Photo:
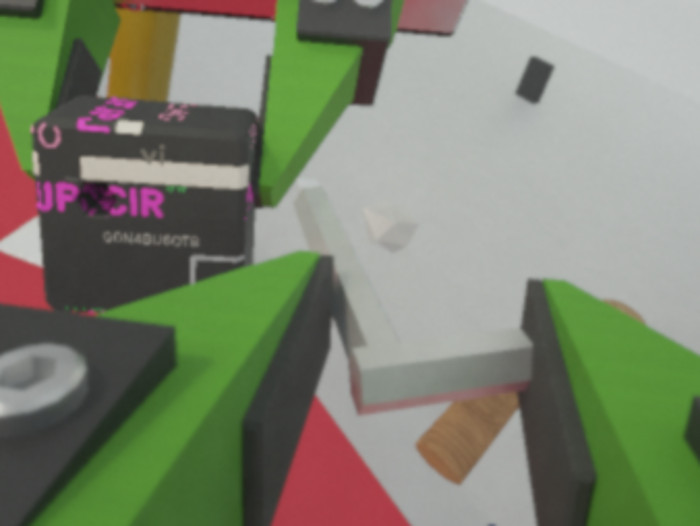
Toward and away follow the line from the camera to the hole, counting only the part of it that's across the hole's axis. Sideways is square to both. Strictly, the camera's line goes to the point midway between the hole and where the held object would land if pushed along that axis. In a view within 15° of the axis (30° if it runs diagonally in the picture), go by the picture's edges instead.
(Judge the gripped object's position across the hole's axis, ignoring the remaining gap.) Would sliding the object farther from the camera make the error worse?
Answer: No
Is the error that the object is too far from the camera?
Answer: No
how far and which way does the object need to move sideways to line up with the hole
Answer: 30 mm left
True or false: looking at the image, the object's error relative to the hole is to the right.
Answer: True
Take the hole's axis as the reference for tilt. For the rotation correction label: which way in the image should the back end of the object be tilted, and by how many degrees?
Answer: Left, 11°
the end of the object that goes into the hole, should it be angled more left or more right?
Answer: right
